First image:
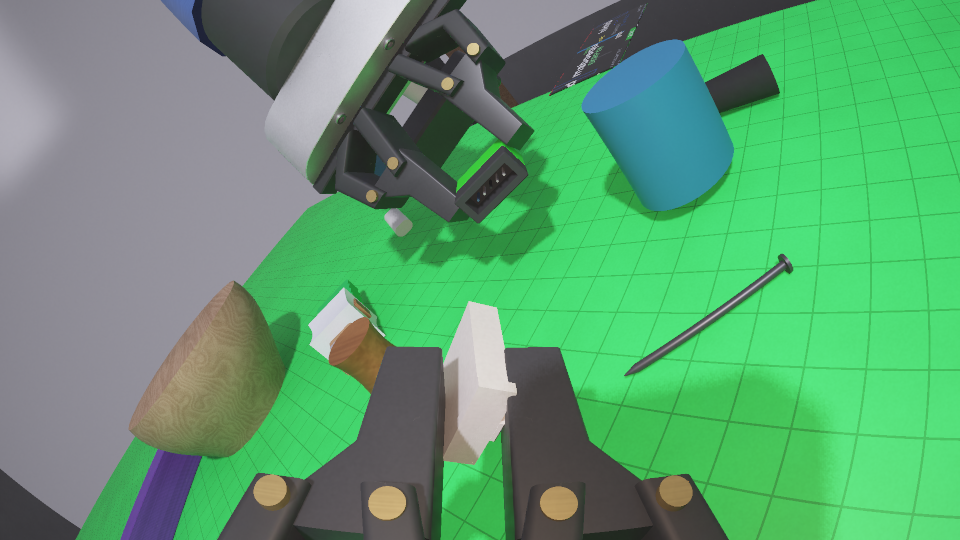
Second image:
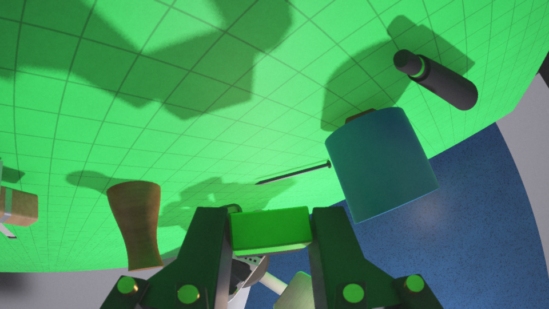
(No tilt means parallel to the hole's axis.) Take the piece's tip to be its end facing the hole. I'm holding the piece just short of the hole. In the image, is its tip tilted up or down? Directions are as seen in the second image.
Down
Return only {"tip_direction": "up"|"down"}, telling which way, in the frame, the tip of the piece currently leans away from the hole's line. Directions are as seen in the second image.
{"tip_direction": "down"}
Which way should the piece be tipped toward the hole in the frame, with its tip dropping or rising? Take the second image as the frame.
rising
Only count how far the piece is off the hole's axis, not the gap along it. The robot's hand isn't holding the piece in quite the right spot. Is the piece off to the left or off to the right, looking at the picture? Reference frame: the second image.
It's off to the left.
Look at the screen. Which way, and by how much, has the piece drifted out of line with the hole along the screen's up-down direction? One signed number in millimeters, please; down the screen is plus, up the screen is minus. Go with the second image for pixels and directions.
+0.6 mm
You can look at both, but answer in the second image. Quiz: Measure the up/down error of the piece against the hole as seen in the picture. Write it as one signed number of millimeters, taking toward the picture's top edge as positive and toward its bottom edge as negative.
-0.6 mm
